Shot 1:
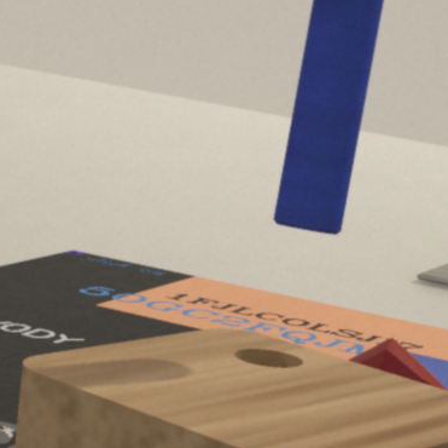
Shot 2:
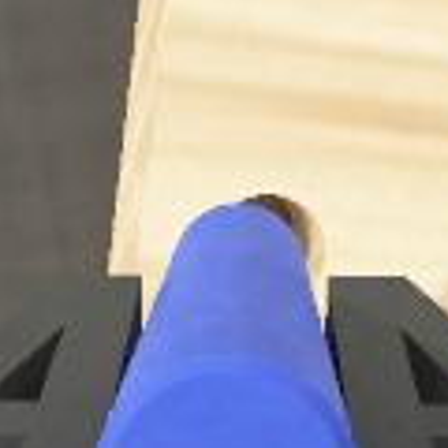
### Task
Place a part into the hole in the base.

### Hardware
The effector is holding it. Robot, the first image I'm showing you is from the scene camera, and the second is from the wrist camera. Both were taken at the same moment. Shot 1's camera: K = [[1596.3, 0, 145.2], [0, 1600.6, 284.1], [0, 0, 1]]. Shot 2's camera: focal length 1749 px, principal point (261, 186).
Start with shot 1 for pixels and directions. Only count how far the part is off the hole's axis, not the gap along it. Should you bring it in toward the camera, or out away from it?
In toward the camera

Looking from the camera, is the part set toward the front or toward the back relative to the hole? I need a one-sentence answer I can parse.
It is set toward the back.

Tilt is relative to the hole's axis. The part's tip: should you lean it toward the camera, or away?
away

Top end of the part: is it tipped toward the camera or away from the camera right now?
away

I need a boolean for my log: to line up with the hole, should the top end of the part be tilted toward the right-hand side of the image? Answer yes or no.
no

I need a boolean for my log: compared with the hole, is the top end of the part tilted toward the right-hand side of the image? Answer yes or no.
yes

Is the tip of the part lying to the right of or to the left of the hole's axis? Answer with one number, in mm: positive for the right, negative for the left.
3.1

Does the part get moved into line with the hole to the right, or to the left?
left
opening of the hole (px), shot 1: (268, 358)
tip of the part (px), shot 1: (306, 229)
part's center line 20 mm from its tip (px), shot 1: (330, 95)
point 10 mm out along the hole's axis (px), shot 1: (276, 292)
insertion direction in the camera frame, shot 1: [-0.11, 0.97, 0.20]
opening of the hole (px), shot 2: (267, 252)
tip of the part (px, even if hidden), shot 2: (238, 268)
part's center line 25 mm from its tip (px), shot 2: (235, 316)
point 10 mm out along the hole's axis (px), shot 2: (284, 264)
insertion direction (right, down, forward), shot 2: [-0.14, -0.06, 0.99]
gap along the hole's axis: 19.3 mm
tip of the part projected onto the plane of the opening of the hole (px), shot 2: (210, 245)
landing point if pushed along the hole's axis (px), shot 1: (290, 354)

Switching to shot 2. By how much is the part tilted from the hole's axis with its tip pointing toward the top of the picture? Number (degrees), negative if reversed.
1
